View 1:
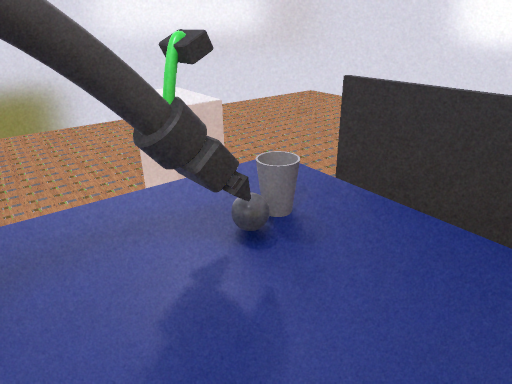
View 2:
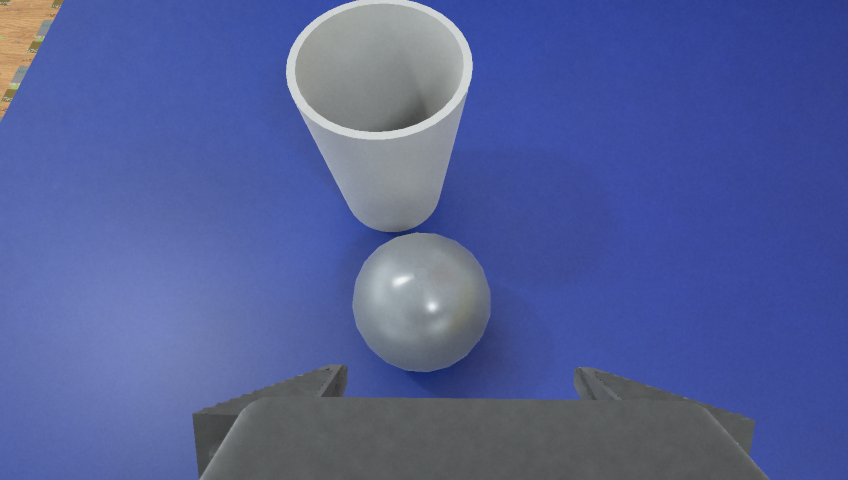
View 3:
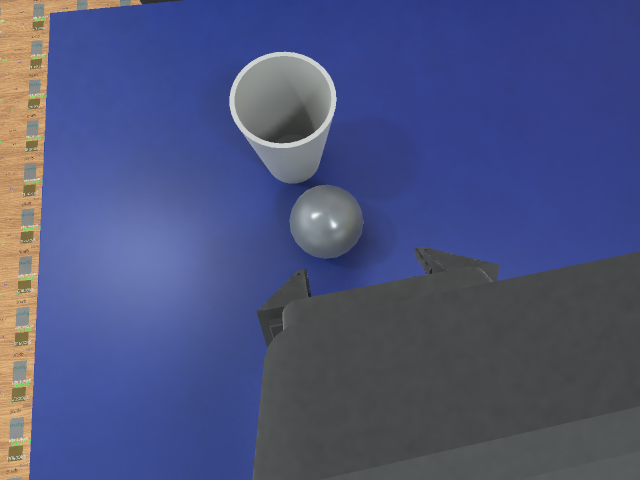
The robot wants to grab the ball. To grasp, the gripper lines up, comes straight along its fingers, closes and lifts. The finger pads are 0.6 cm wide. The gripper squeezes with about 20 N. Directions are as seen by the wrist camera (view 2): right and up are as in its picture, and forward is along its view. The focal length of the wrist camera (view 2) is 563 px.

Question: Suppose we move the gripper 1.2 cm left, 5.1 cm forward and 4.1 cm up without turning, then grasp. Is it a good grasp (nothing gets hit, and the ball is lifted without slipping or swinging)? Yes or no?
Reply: No

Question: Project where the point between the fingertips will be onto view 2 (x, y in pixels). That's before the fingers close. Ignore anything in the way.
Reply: (423, 246)
